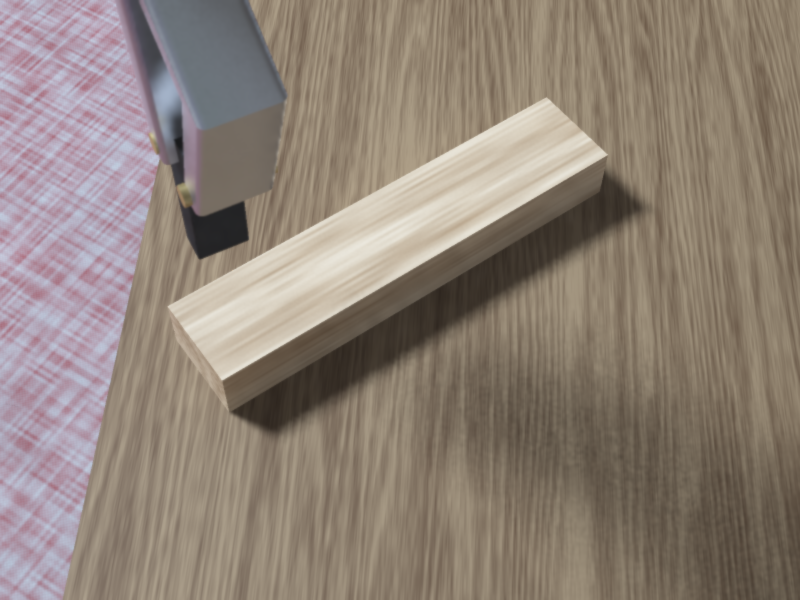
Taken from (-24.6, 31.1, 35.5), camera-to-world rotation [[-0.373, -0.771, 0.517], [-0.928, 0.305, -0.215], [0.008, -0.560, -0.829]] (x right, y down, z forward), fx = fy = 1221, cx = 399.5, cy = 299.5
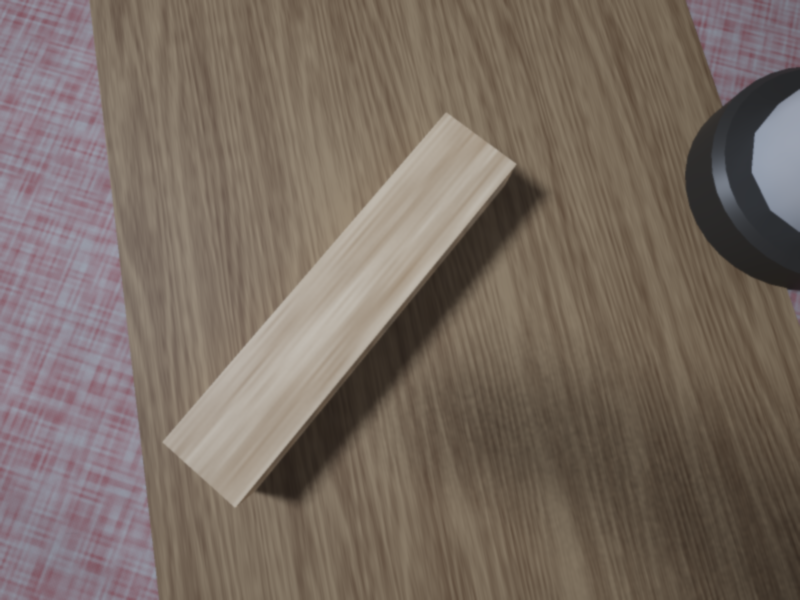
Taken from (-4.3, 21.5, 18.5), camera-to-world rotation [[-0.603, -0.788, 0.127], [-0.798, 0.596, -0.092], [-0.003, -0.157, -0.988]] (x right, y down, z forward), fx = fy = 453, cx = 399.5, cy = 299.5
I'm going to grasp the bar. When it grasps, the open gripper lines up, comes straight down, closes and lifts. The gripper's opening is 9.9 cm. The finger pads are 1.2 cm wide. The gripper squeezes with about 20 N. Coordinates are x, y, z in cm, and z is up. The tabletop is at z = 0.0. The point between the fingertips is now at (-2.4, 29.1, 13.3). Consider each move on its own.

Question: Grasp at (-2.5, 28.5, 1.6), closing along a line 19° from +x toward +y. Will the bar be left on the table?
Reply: No

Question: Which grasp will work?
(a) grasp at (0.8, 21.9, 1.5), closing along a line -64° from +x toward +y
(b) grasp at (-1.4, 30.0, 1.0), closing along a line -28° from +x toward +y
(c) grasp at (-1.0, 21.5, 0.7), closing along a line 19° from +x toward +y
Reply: (c)

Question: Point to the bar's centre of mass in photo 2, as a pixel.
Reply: (351, 300)

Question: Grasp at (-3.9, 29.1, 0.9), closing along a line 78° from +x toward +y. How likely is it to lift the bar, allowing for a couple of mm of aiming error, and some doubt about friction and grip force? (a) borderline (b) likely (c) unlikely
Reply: c

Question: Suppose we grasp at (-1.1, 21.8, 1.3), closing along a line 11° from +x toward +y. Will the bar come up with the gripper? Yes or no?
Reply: Yes

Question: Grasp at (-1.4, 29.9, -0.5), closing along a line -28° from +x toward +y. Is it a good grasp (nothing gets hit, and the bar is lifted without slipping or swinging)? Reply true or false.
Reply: false

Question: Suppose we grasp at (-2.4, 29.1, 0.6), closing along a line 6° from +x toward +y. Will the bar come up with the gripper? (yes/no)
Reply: yes

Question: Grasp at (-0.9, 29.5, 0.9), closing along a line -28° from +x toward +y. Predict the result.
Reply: A finger catches its edge, and pushes it aside.
